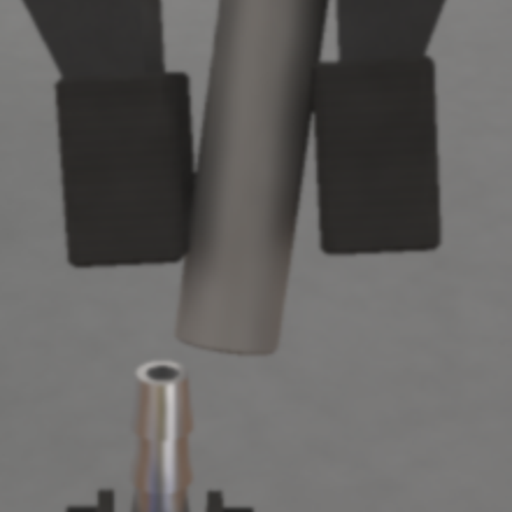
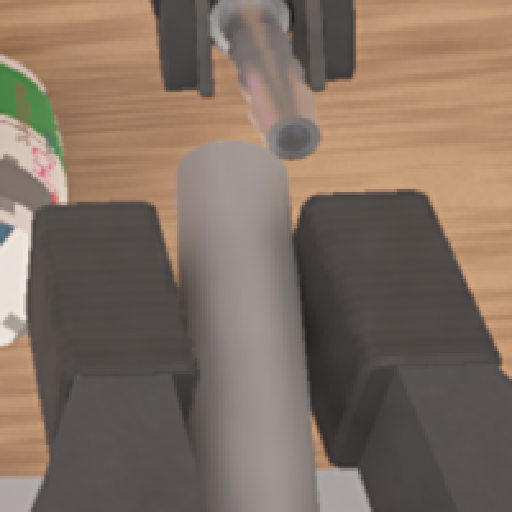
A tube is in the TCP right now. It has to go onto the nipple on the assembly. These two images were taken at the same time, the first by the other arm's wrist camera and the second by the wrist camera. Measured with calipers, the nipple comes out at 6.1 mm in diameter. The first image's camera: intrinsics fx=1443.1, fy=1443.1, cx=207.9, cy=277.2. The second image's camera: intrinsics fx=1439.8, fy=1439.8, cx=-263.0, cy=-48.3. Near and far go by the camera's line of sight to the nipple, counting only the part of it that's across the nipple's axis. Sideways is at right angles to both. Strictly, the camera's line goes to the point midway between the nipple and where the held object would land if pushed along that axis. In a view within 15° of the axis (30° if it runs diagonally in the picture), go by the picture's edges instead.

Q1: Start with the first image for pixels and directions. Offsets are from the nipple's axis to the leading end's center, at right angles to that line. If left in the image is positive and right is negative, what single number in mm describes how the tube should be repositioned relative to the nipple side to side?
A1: +5.8 mm

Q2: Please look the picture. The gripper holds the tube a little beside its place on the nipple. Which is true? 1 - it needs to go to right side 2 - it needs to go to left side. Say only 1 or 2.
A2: 2

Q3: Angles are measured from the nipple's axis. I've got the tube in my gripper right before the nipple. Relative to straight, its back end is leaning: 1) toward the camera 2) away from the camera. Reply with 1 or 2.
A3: 2

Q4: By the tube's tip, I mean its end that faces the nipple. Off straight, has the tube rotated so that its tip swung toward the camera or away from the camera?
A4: Toward the camera

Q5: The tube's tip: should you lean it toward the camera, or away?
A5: away

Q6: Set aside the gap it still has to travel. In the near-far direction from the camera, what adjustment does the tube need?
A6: Move it nearer the camera.

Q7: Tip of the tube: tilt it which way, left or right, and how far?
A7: 6° to the right

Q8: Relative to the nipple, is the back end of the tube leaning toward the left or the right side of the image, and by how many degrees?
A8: Toward the right side, 6 degrees

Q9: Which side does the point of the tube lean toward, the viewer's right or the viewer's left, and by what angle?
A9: The viewer's left, 6°
